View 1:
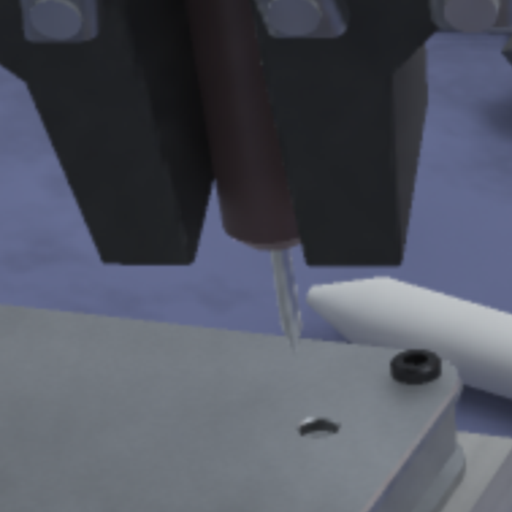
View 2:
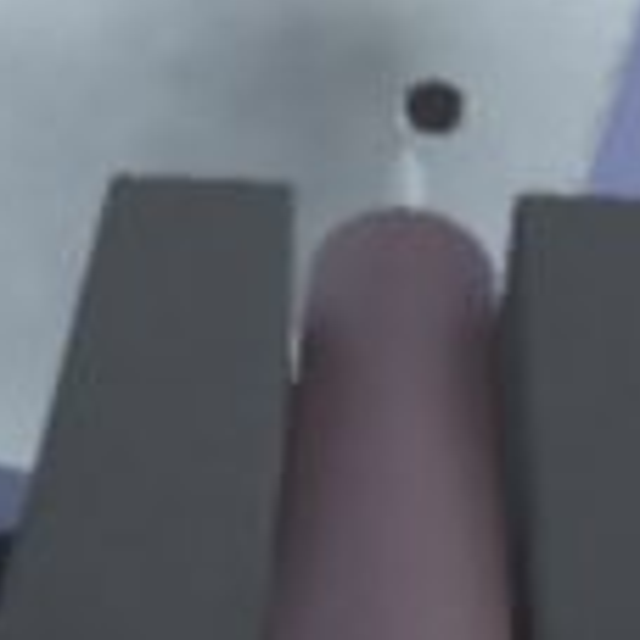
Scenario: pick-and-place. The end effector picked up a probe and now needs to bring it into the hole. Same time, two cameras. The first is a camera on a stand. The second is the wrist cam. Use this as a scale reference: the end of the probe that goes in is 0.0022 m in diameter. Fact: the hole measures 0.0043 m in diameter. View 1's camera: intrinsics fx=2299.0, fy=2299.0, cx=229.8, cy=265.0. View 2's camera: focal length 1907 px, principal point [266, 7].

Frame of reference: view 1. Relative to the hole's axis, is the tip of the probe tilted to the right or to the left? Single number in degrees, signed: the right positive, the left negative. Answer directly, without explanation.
3
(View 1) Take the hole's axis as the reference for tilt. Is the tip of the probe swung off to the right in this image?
Yes.
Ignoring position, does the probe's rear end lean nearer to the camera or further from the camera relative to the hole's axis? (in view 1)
Nearer
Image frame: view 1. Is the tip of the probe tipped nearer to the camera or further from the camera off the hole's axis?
Further
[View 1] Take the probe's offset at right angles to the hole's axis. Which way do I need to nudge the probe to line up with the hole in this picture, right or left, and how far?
Right, 1.7 mm
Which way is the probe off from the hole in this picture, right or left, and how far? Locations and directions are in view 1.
Left, 1.7 mm
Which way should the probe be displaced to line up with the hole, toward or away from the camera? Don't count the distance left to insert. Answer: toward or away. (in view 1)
toward
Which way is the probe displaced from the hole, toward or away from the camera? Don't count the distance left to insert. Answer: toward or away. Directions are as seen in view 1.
away
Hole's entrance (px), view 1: [318, 427]
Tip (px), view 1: [295, 352]
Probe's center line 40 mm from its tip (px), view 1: [242, 1]
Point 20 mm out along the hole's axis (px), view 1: [303, 254]
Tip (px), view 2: [407, 146]
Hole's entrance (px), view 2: [433, 111]
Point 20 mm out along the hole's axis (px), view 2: [443, 244]
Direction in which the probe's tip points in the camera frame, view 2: [0.09, -0.44, 0.90]
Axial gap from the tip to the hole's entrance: 8.3 mm
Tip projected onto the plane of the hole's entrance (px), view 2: [405, 96]
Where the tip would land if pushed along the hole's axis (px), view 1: [301, 422]
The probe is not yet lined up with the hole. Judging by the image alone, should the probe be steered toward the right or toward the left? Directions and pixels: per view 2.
Toward the right
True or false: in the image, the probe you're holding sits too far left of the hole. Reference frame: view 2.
True
